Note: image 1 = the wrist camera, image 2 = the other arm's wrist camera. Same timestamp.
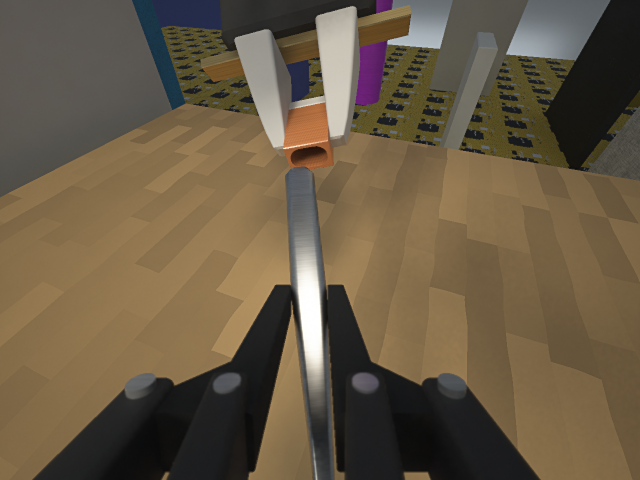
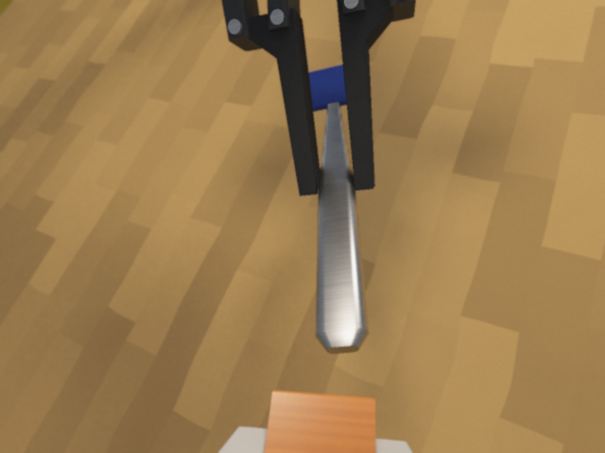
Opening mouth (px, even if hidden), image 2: (323,398)

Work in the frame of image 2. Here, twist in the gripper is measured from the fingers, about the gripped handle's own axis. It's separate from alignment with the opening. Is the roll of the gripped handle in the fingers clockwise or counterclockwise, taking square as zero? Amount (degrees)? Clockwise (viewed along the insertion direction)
Clockwise, 0.4°

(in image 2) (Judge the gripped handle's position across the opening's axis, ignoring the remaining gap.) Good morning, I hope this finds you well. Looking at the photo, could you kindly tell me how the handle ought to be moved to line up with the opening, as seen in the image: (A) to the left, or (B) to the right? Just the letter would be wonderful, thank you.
A
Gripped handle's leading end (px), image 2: (342,349)

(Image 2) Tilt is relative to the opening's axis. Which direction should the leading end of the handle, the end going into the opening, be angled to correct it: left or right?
left

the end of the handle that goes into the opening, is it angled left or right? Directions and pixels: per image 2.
right

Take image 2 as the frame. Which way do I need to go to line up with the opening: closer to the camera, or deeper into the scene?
Deeper into the scene.

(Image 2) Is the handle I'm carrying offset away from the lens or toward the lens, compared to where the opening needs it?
It's offset toward the lens.
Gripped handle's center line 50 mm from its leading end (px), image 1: (306,267)
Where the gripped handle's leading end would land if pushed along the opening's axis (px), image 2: (340,398)
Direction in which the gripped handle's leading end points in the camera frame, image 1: [-0.10, -0.90, 0.43]
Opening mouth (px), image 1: (309,157)
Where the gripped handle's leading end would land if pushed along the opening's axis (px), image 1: (300,155)
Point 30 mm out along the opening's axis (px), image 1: (306,200)
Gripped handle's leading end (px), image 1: (299,169)
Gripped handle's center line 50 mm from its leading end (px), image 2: (337,209)

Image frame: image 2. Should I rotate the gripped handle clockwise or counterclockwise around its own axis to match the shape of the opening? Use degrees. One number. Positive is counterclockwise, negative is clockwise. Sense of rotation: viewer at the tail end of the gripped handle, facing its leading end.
12.3

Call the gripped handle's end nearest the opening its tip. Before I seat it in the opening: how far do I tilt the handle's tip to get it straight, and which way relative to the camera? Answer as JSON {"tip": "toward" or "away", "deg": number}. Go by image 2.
{"tip": "away", "deg": 11.2}

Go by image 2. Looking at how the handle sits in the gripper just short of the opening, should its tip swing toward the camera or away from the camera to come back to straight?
Its tip should swing 11.2° away from the camera.
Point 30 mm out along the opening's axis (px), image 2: (331,282)

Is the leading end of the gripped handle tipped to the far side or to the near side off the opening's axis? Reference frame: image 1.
Near side

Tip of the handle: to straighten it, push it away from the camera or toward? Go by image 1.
Away

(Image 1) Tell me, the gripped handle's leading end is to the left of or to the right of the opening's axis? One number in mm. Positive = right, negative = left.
-4

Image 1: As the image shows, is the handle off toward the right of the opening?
No
